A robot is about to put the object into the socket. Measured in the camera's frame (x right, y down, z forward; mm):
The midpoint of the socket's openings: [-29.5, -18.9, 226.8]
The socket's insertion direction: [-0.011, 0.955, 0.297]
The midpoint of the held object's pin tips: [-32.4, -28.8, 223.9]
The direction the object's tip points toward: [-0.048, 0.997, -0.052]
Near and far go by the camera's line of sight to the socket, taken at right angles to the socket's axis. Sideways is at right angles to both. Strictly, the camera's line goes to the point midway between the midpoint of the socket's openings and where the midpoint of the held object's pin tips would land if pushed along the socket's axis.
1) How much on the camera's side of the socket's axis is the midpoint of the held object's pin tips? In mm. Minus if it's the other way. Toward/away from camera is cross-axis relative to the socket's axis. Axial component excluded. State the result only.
-1
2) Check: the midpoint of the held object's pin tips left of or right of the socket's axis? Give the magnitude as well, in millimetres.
3 mm left
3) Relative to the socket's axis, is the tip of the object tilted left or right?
Left
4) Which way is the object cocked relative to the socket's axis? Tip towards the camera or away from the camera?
Towards
